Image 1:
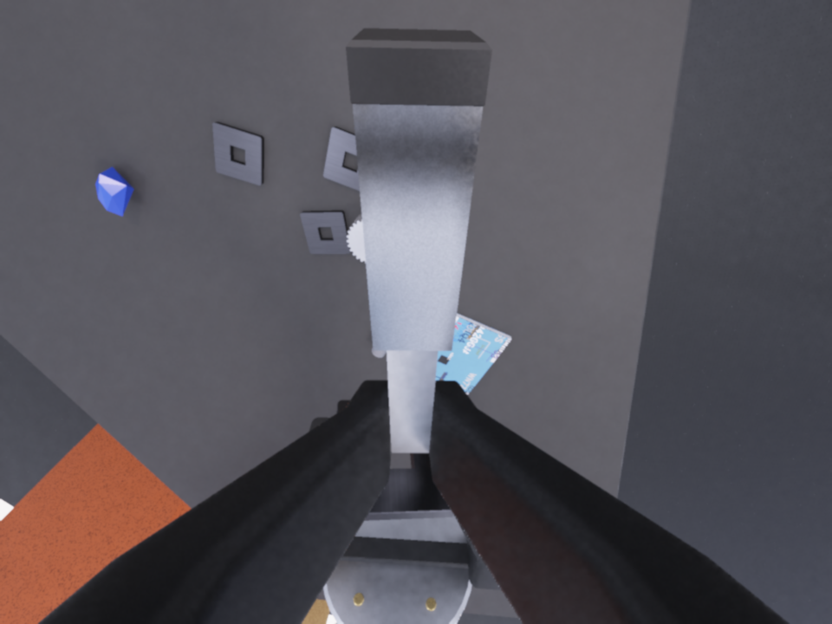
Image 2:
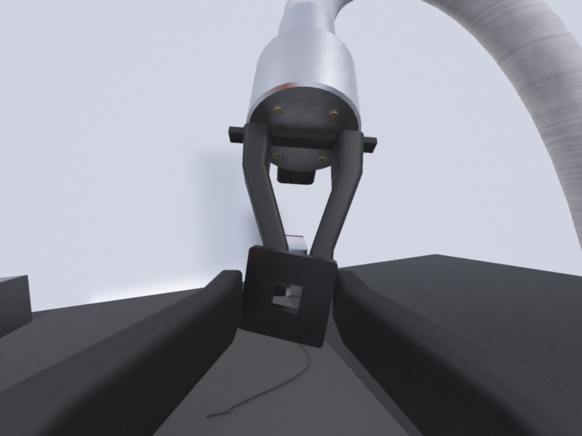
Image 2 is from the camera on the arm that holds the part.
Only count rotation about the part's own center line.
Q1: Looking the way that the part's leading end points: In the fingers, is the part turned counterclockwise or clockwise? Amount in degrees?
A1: 9° clockwise
